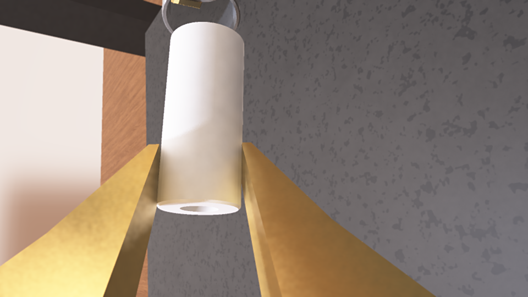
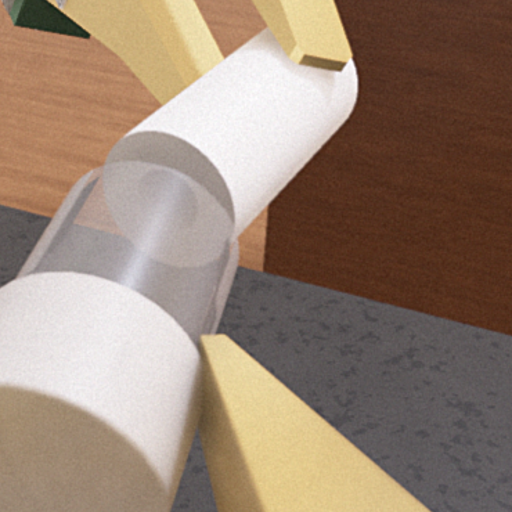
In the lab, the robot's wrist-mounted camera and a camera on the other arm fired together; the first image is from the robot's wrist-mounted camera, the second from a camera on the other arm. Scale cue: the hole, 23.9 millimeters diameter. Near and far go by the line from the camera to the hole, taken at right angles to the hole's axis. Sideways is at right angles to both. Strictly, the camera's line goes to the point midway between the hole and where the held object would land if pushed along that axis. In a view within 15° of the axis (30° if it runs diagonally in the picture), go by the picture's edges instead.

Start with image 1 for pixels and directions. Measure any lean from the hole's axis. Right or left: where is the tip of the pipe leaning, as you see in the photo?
right

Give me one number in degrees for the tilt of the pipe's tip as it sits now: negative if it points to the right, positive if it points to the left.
-3.6°

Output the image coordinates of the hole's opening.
(201, 17)

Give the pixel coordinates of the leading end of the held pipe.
(208, 44)

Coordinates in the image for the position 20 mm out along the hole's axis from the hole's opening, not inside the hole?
(202, 59)

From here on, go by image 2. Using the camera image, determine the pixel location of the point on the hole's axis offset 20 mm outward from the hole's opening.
(182, 169)

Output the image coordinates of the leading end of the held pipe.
(167, 201)

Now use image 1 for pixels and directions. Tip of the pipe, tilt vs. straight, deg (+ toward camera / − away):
14.5°

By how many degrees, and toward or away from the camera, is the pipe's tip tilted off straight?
14.5 degrees, toward the camera.

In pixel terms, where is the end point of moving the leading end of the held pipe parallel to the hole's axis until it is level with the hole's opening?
(207, 17)

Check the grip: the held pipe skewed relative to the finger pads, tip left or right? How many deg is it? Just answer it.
right, 3.7 degrees

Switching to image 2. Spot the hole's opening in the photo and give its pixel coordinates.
(149, 240)

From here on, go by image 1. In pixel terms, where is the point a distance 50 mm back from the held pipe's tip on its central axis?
(199, 195)

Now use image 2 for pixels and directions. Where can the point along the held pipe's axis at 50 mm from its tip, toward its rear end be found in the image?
(293, 86)

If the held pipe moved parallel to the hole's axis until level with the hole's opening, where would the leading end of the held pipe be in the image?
(144, 249)
